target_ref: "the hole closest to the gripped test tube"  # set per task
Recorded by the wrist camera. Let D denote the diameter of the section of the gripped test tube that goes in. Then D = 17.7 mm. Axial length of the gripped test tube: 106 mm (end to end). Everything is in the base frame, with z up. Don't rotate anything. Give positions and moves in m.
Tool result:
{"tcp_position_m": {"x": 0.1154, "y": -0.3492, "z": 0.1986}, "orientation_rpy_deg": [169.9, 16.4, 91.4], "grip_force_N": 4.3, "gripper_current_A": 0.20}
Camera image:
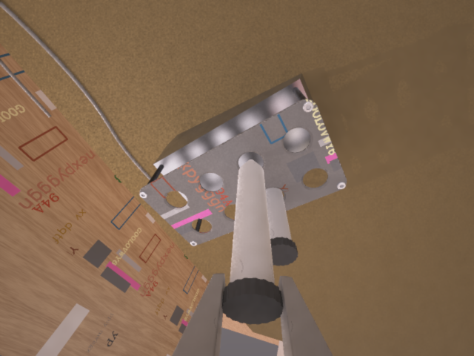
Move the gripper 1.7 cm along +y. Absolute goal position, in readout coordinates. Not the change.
{"x": 0.1154, "y": -0.3322, "z": 0.1986}
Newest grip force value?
4.3 N
